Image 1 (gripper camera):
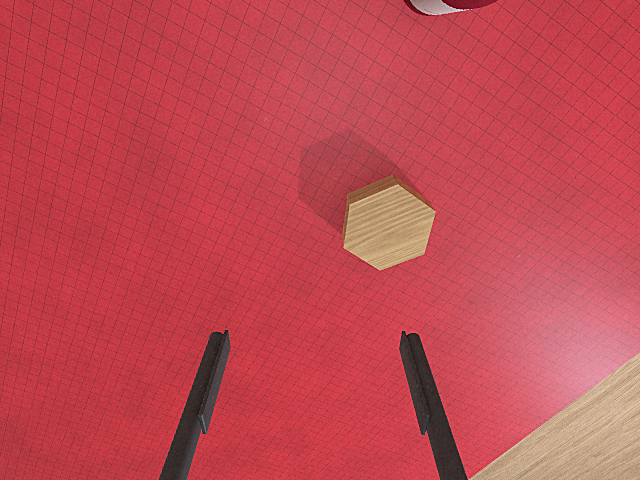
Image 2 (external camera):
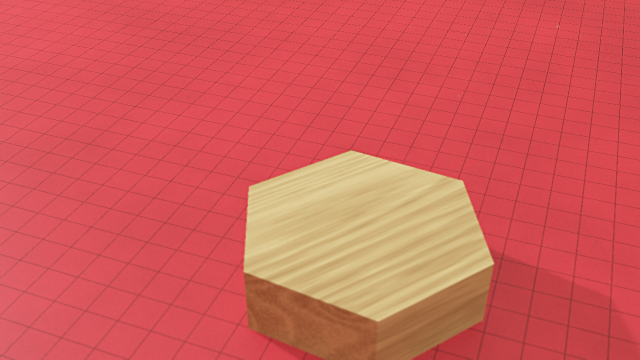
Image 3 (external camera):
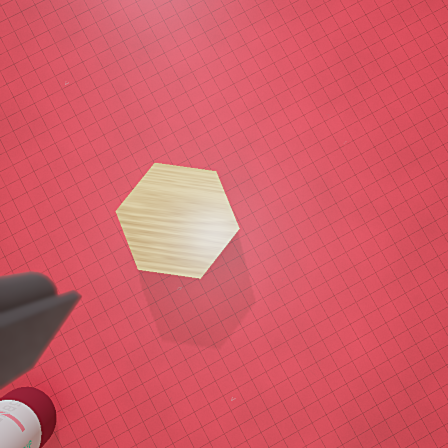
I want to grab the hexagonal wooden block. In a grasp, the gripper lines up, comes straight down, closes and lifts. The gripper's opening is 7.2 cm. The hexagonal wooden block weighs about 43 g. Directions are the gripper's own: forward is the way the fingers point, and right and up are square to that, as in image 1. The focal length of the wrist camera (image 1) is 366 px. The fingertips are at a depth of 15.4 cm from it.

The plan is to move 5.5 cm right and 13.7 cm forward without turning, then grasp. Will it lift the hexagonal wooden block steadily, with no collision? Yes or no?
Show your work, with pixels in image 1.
Open fingertips: (341, 206) and (437, 207)
Their height above the table: 1.2 cm
Way in: clear.
The fingers overlap it by 0.8 cm from their tips.
Width at the pads: 6.3 cm
Once gripped, the pads press on it head-on.
Weight: about 43 g
Center of mass: (386, 224), 1.5 cm horizontally from the middle of where it's gripped
The pads can hold that.
Answer: Yes
